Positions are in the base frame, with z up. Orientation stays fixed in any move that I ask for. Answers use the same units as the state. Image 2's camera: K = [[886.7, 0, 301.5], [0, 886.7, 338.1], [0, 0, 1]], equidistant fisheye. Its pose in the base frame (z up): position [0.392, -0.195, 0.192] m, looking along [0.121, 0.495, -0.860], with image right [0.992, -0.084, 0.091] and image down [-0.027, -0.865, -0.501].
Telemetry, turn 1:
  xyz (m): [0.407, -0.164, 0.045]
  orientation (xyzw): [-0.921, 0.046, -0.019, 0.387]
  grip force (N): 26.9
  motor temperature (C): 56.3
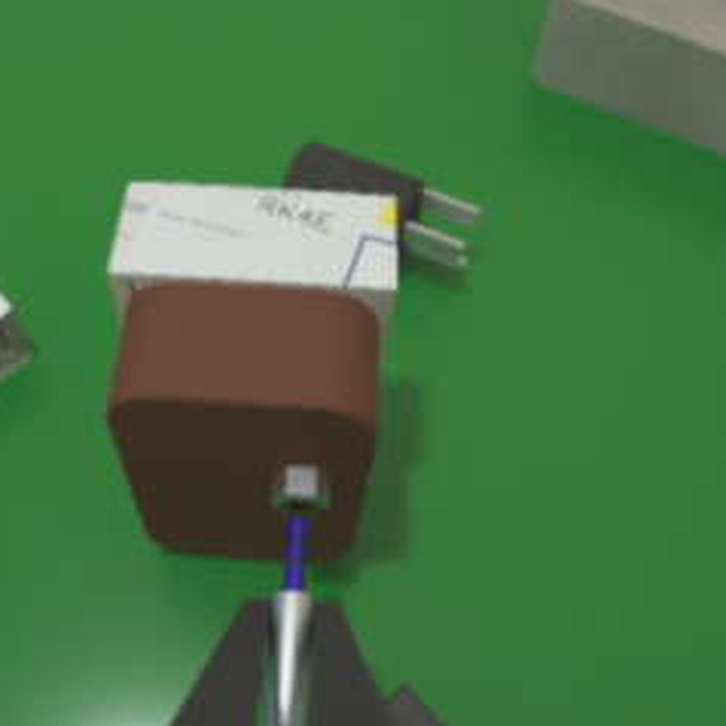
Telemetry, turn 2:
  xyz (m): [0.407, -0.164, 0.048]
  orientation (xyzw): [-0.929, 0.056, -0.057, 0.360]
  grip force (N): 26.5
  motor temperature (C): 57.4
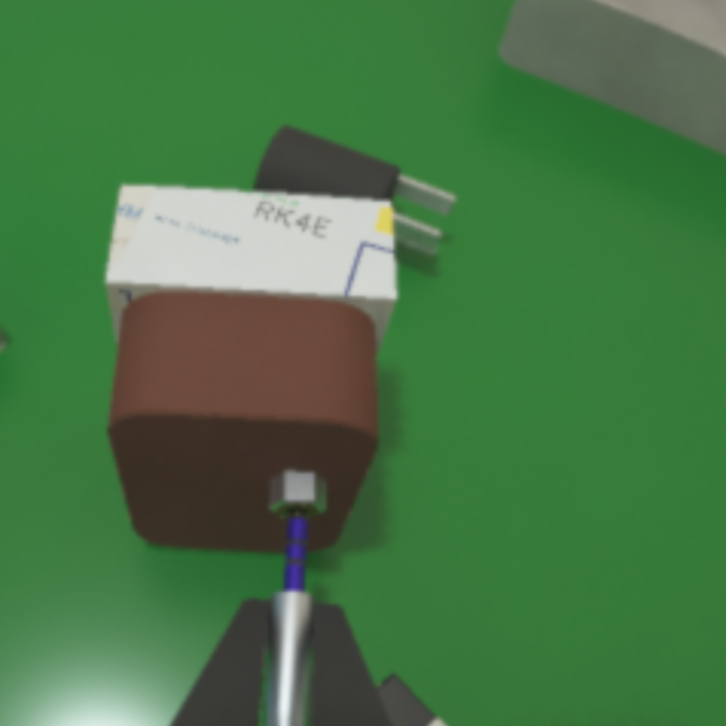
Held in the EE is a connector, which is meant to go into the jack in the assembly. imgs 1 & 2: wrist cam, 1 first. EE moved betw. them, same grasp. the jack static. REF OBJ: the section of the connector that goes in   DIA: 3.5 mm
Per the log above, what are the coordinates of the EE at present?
[0.407, -0.164, 0.048]
